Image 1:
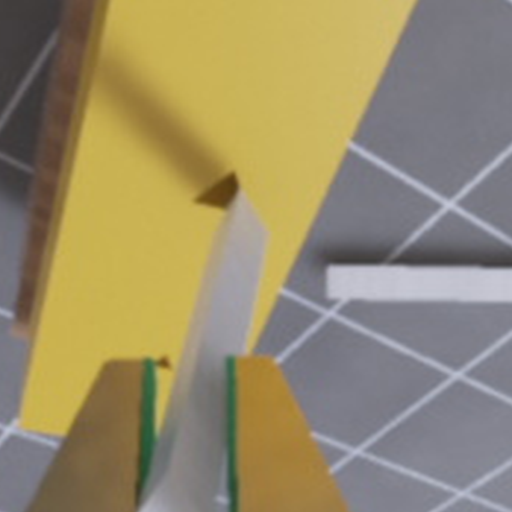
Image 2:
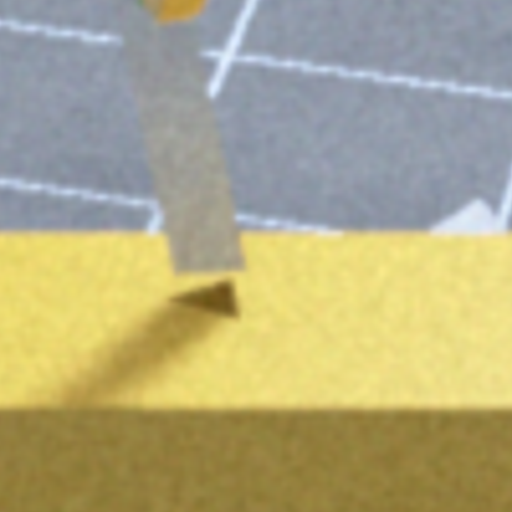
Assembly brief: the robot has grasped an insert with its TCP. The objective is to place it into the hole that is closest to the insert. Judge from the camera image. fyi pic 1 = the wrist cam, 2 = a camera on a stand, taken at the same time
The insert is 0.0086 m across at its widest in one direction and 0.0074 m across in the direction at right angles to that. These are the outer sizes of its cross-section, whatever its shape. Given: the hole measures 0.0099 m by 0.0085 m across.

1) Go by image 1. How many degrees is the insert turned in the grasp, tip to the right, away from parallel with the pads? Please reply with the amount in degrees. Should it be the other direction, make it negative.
6
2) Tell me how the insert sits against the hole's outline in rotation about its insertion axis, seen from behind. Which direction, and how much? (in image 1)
Counterclockwise, 18 degrees
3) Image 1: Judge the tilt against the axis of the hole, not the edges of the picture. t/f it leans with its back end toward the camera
true
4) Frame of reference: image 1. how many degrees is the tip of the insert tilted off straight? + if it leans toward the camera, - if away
-17°
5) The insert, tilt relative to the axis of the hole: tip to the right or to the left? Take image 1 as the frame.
right
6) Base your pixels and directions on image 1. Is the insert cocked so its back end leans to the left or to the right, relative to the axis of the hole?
left
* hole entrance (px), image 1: (224, 196)
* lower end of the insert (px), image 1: (240, 217)
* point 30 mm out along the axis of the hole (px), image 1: (226, 340)
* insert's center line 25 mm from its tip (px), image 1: (221, 297)
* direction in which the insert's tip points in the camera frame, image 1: [0.01, -0.66, 0.75]
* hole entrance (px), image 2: (212, 298)
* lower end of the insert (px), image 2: (212, 258)
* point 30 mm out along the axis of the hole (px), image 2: (235, 75)
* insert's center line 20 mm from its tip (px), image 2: (186, 135)
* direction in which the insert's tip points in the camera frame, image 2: [0.31, 0.64, 0.70]
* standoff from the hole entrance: 4.1 mm
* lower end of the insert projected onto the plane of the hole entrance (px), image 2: (209, 287)
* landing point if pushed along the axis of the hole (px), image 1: (240, 199)
